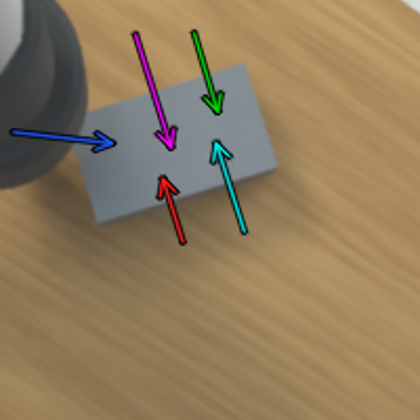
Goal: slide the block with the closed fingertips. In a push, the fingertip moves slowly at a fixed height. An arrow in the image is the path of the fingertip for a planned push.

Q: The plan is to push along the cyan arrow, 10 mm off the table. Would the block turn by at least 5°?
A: Yes.
